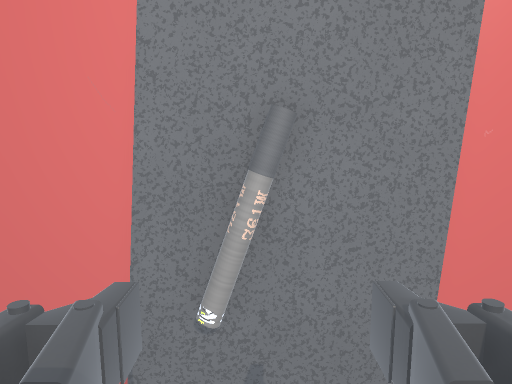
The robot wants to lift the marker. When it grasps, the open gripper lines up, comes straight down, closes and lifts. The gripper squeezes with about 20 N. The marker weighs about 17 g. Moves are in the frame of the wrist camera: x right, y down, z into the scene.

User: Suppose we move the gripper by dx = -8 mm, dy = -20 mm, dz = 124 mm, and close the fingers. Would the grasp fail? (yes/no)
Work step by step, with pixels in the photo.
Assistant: Open fingertips: [188, 217] and [296, 217]
Their height above the table: 4 mm
Way in: clear.
The fingers overlap it by 12 mm from their tips.
Width at the pads: 23 mm
Once gripped, the pads press on it head-on.
Weight: about 17 g
Center of mass: [244, 219], 0 mm horizontally from the middle of where it's gripped
The pads can hold that.
Answer: no
